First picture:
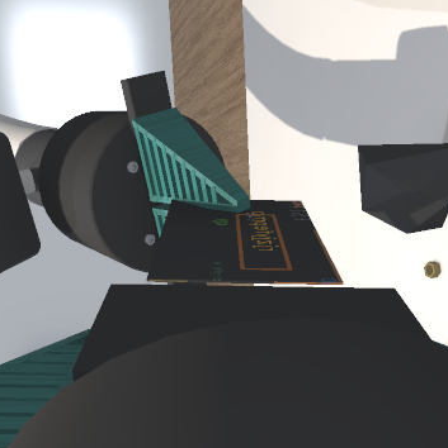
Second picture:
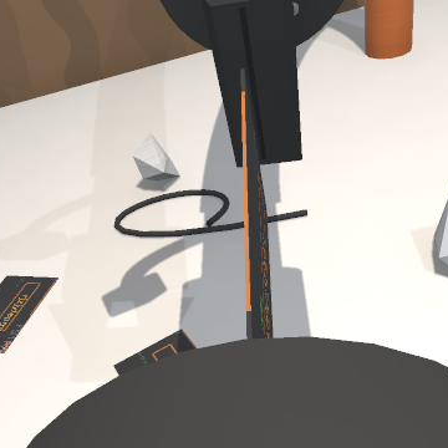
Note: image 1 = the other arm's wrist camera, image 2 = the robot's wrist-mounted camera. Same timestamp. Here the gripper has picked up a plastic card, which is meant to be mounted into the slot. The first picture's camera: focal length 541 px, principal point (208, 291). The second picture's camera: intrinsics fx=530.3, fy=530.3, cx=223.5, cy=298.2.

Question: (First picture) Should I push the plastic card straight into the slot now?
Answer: Yes. It's lined up and straight, so push it straight in.

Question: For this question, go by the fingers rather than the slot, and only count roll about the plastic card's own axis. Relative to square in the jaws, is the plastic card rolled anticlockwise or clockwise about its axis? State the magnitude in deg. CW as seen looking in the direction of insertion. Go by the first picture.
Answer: anticlockwise, 10.5°
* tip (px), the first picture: (244, 282)
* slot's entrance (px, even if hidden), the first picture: (248, 321)
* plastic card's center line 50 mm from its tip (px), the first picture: (239, 226)
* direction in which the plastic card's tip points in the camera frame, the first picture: [-0.02, 0.41, -0.91]
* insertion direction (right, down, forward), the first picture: [-0.02, 0.42, -0.91]
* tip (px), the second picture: (255, 150)
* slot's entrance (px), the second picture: (254, 94)
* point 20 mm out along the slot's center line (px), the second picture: (256, 143)
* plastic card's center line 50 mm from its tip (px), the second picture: (262, 308)
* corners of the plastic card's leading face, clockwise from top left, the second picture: (241, 73), (245, 72), (266, 208), (263, 208)
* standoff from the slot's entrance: 22.6 mm
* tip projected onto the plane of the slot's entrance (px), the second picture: (254, 95)
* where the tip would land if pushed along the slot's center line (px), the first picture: (248, 320)

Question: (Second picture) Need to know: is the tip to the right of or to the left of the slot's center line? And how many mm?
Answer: left, 0.2 mm

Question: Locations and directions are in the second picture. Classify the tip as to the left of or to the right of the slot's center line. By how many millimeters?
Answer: left, 0.2 mm
